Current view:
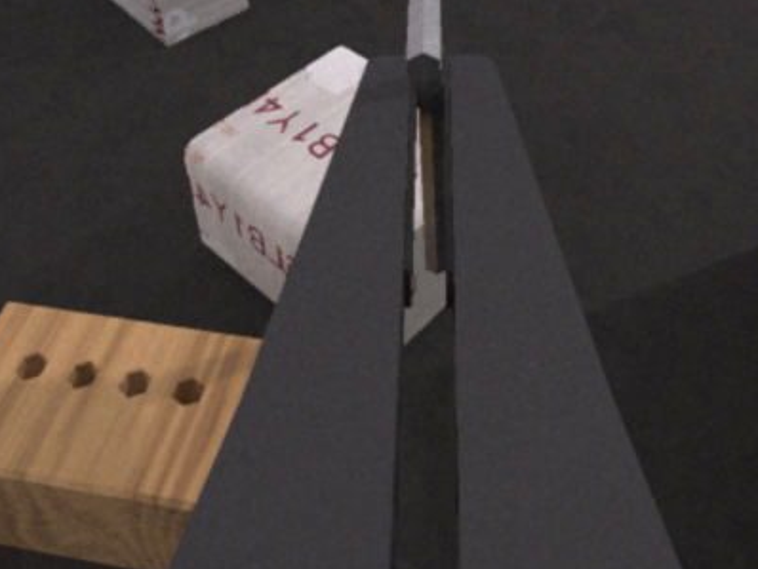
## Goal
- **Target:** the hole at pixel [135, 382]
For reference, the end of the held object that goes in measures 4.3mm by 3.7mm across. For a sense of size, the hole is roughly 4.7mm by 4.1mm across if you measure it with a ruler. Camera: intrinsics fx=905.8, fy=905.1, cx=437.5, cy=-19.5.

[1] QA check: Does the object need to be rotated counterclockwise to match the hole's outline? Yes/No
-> No
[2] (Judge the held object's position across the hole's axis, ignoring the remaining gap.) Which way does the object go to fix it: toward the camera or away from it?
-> Toward the camera, 4.3 mm.
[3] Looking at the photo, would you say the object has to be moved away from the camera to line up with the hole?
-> No
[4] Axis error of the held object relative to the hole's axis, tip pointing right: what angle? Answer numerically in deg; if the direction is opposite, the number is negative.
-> 1
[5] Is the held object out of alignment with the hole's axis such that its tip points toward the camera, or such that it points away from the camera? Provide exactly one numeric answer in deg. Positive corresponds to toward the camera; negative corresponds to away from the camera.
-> 1
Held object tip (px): x=437, y=265
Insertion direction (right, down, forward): [0.00, 0.84, 0.55]
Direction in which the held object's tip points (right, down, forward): [0.03, 0.84, 0.54]
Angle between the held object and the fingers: 91 deg
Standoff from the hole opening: 6.8 mm
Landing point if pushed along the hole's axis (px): x=437, y=292
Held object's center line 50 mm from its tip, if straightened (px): x=437, y=12
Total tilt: 2 deg
